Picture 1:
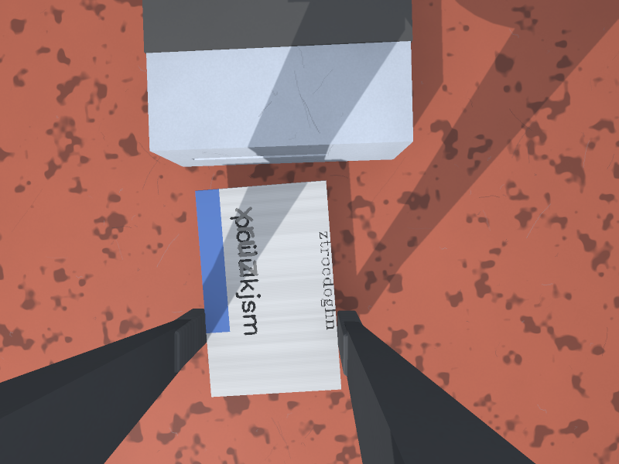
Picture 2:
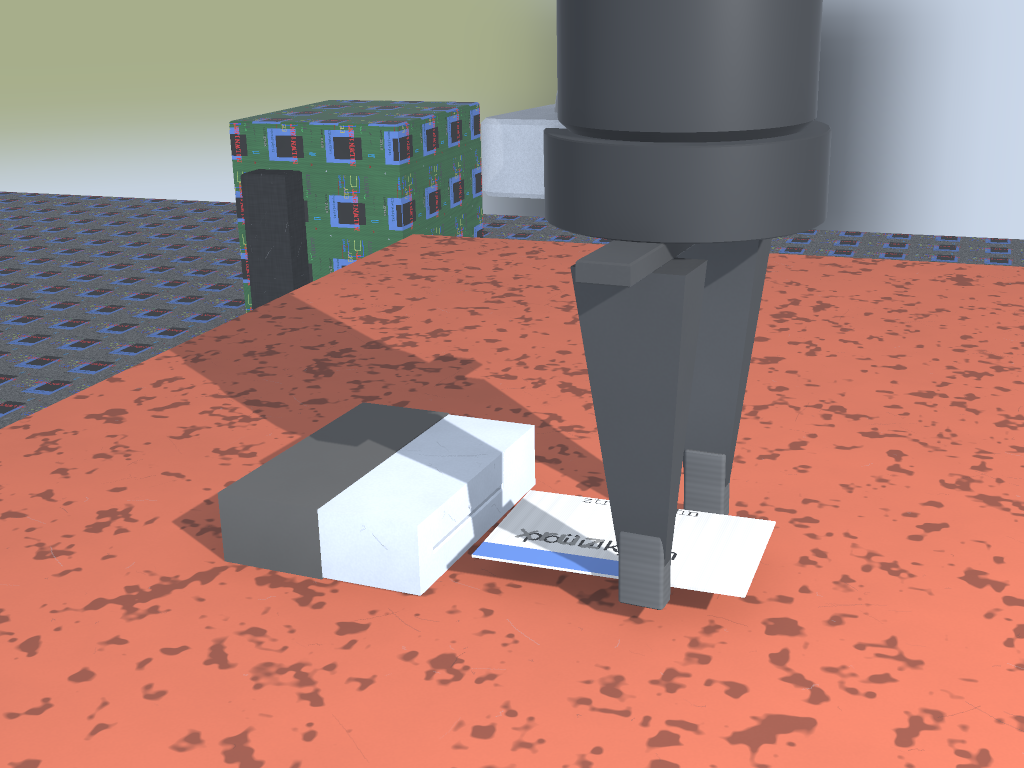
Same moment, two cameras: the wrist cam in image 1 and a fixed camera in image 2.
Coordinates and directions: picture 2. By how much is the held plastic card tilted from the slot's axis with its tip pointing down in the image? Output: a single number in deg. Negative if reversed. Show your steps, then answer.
Tip at (502, 521)
50 mm back along its center line: (648, 541)
If it were straight, that would be at (646, 544)
The difference has a component of 2.9 px up in the image
At about 3.16 px/mm, that's 2.9 / 3.16 = 0.9 mm
Its back end leans asin(0.9 / 50) = 1° that way, so its tip points down in the image
Final answer: 1
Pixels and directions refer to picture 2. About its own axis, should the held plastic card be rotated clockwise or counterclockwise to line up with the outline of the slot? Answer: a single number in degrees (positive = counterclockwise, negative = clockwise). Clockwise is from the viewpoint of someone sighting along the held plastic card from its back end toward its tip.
0
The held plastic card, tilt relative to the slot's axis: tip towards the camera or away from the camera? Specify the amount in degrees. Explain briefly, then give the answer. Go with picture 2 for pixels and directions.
If it were straight, the held plastic card would be seen about 68° from end-on
It's seen about 71° from end-on
Its back end leans 71 - 68 = 3° away from the camera, so its tip points towards the camera
Final answer: Towards, 3°
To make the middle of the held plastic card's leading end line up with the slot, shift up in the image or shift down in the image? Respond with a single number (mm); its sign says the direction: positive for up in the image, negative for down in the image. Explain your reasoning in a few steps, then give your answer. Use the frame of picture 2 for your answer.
Tip at (502, 521), slot at (470, 516)
Gap along the axis ≈ 11.7 mm
Pushed straight in, it lands at (470, 516)
Its miss has a component of 0.1 px down in the image
Scale that way ≈ 3.0 px/mm
Offset = 0.1 / 3.0 = 0.0 mm
Final answer: 0.0
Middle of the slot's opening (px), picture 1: (259, 157)
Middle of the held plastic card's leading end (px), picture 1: (260, 185)
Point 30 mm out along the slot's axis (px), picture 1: (261, 230)
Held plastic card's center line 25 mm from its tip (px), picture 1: (264, 246)
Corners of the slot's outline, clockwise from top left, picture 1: (196, 158), (323, 154), (323, 155), (197, 159)
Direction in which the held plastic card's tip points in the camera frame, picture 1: [-0.07, -1.00, -0.01]
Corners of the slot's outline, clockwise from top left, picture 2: (435, 546), (501, 486), (501, 489), (435, 550)
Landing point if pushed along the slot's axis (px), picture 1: (259, 157)
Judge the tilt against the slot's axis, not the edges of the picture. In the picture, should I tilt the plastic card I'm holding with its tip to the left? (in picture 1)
No
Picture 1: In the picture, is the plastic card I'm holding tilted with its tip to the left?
Yes
